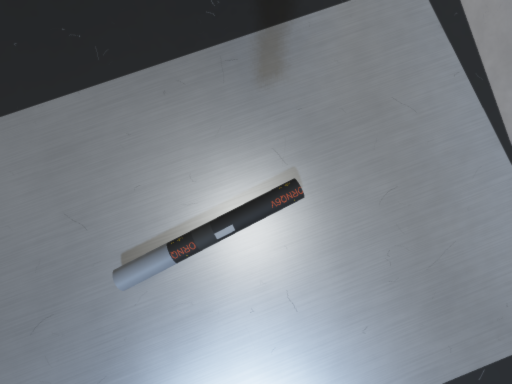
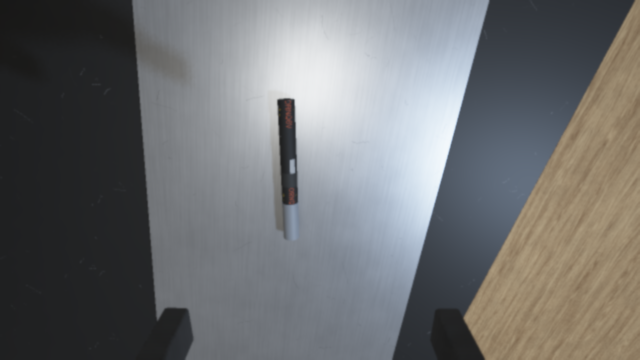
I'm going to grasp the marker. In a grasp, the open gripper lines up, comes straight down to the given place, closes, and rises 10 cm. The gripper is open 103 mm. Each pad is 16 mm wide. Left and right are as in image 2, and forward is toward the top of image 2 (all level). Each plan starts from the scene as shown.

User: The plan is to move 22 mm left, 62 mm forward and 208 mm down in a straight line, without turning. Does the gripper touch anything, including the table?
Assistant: Yes.

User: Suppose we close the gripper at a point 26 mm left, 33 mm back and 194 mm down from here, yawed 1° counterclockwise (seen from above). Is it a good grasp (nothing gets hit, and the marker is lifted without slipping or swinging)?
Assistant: Yes

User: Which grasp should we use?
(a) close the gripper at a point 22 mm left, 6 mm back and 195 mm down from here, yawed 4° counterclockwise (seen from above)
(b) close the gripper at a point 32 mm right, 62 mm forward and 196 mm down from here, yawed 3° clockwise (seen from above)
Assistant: (a)
